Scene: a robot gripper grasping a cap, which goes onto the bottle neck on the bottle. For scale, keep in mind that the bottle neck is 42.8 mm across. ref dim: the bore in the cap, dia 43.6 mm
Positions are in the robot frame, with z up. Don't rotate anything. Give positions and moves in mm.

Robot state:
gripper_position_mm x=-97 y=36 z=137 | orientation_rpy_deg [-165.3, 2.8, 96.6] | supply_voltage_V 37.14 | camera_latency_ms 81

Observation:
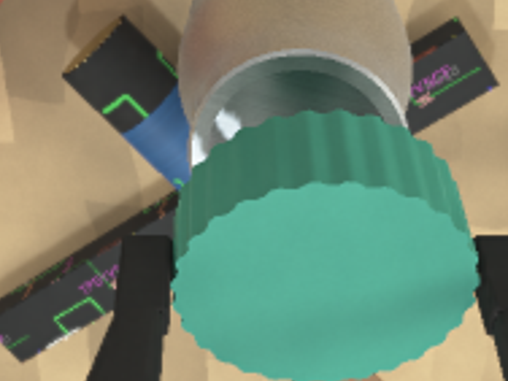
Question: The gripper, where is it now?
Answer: x=-97 y=36 z=137

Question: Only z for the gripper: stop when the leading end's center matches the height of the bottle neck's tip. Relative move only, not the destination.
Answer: x=0 y=0 z=-22

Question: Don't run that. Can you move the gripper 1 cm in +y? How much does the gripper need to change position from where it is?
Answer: x=0 y=10 z=0
